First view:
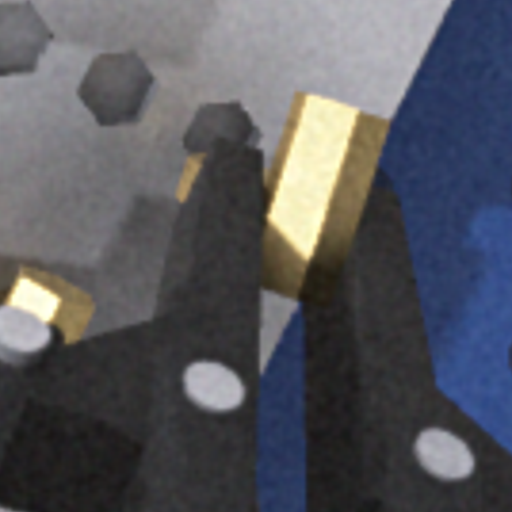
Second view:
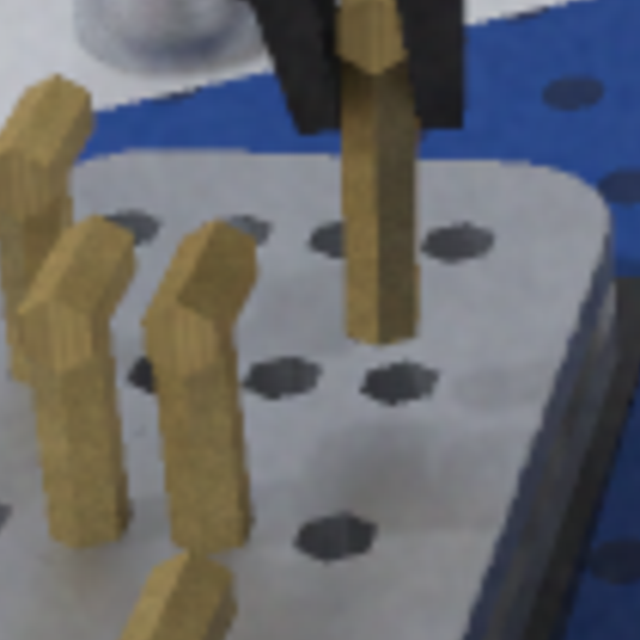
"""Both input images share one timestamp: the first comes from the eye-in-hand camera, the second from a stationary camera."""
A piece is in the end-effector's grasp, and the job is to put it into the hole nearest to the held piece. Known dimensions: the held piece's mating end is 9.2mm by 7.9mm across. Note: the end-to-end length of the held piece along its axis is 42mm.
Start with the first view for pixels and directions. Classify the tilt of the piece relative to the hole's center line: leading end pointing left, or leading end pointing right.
Left
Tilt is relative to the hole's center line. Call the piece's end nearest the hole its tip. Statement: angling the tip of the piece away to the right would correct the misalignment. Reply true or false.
true
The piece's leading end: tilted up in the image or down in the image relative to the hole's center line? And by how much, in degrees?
4 degrees down
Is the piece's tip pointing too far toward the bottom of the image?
Yes
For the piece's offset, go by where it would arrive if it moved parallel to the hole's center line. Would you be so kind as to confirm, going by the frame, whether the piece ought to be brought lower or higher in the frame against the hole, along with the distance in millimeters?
Higher, 4 mm
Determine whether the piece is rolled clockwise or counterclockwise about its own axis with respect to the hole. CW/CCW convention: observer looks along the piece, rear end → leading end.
Counterclockwise
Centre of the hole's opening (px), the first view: (222, 138)
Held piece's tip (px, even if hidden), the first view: (213, 185)
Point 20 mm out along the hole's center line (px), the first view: (247, 172)
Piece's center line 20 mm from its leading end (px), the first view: (254, 212)
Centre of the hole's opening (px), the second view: (399, 382)
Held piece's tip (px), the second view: (382, 331)
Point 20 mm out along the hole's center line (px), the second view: (386, 226)
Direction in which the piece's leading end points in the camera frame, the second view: [0.00, 0.96, 0.27]
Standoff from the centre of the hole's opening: 0.9 cm
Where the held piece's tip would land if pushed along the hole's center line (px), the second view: (388, 403)
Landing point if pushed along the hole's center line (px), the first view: (204, 169)
